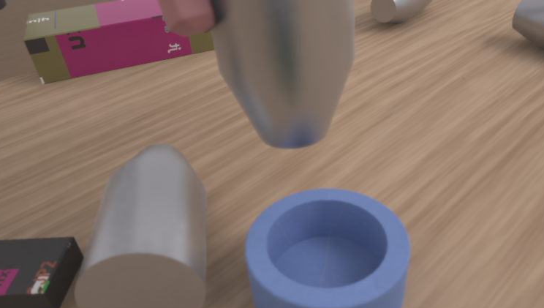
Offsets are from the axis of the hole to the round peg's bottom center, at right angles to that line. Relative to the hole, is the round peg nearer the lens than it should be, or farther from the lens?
Farther

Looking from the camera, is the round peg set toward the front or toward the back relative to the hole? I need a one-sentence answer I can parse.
It is set toward the back.

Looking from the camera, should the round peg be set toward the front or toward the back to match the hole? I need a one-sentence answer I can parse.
It should be set toward the front.

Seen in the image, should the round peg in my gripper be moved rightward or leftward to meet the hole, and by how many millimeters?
Rightward, 7.1 mm

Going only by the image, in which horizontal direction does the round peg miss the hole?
Leftward

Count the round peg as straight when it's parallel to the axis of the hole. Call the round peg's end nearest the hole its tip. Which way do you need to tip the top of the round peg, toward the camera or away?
toward

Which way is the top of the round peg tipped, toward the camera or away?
away

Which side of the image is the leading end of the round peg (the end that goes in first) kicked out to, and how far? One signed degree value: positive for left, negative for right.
-2°
